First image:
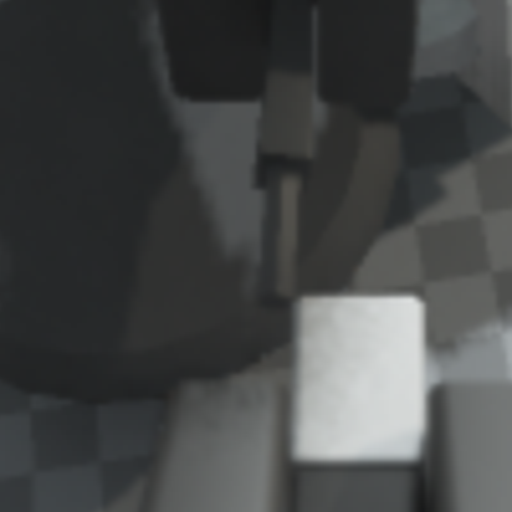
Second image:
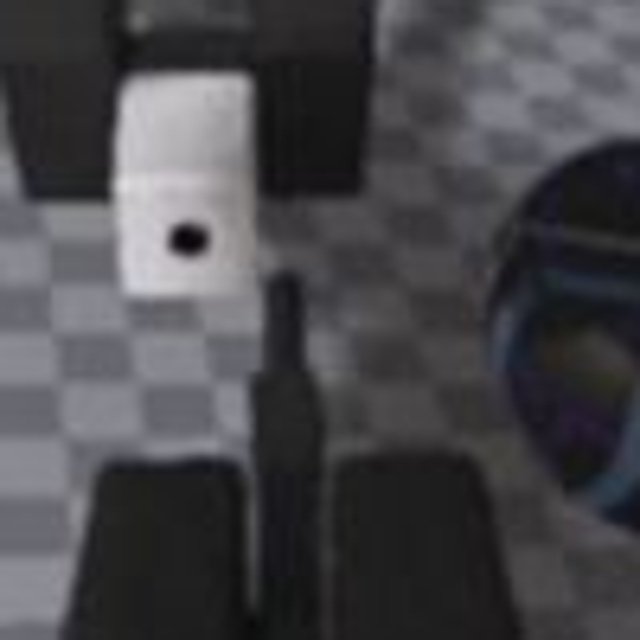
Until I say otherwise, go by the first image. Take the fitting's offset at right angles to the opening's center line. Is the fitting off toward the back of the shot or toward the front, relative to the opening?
Toward the back
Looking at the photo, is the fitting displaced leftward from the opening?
Yes
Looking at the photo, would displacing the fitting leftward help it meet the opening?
No
